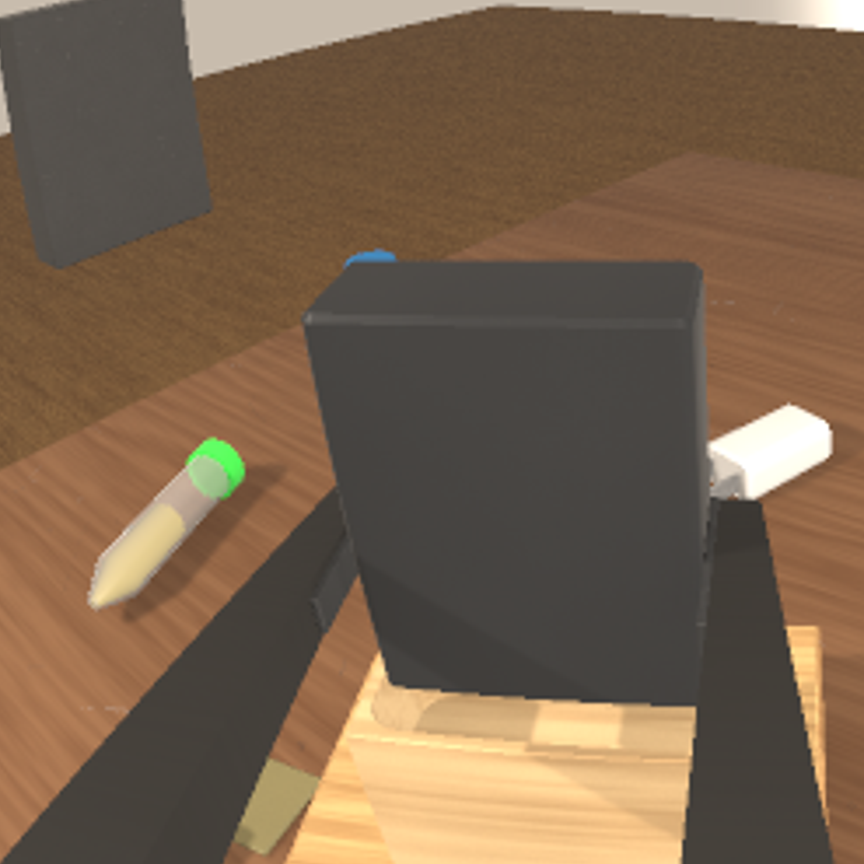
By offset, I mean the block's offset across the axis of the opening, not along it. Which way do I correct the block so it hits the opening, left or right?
left
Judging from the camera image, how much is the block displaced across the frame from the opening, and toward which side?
1.1 mm toward the right
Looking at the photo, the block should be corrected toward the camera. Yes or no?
No
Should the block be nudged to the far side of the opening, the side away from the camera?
Yes
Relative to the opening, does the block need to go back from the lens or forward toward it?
Back from the lens, 2.2 mm.
